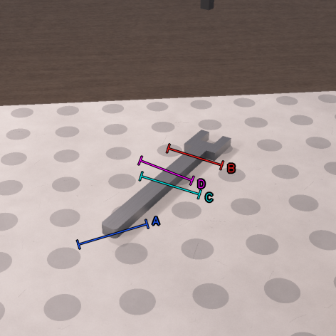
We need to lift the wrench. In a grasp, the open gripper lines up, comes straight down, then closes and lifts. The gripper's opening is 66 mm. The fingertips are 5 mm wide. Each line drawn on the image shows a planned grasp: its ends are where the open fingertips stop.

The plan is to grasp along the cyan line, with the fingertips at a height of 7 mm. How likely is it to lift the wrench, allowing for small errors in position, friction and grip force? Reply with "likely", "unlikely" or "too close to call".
likely
